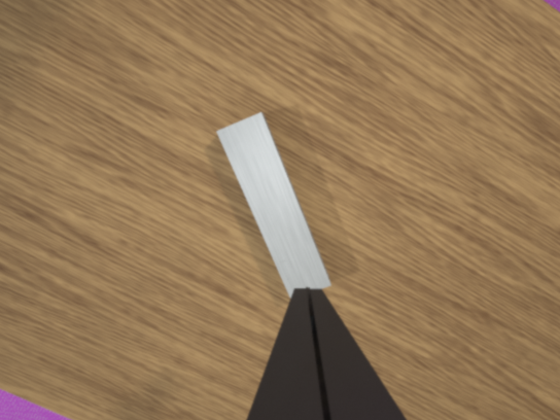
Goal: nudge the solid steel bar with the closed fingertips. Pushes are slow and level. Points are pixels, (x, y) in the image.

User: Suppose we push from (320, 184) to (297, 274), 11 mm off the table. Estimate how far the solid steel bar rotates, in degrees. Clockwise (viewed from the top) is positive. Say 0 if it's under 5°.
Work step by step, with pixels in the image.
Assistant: In the image, it goes mostly down.
The center of mass is at (277, 209).
The push's line passes right of the center of mass.
Pushing down, right of the center of mass, turns it clockwise.
Answer: 18
